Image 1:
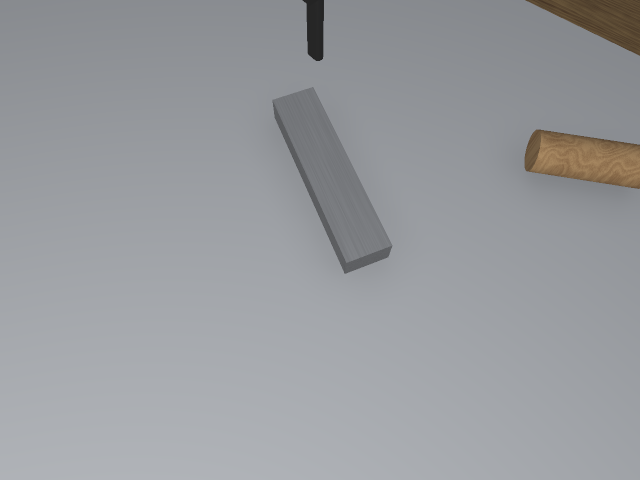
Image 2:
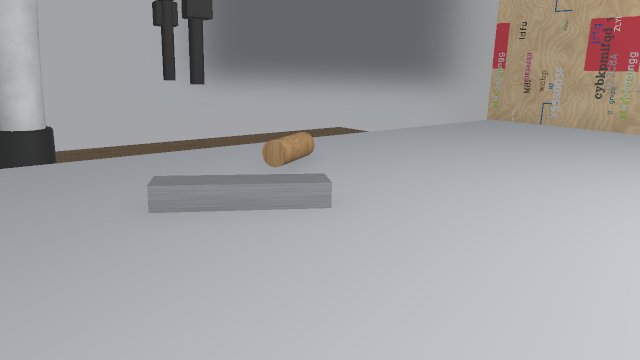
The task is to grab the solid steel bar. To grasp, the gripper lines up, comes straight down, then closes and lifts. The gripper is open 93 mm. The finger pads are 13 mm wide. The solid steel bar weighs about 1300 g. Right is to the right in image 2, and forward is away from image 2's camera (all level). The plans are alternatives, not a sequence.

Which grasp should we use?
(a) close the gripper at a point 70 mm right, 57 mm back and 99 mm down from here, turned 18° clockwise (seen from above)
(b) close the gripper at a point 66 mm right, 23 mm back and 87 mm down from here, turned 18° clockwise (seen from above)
(a)

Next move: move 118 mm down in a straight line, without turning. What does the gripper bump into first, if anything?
The solid steel bar
